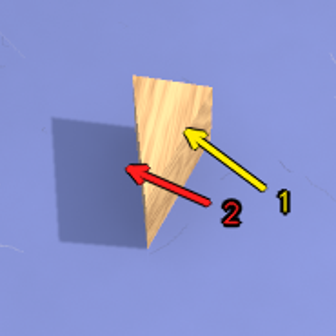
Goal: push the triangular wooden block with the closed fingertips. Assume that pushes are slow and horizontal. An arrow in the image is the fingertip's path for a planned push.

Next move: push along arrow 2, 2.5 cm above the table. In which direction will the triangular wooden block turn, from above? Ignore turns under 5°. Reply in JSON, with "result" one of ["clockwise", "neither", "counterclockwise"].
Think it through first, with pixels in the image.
The push goes from [207, 202] to [130, 169].
In the image, it goes mostly left.
The center of mass is at [164, 146]. Projected to the push's height, it's at [164, 139].
The push's line passes below the center of mass.
Pushing left, below the center of mass, turns it clockwise.
Answer: {"result": "clockwise"}
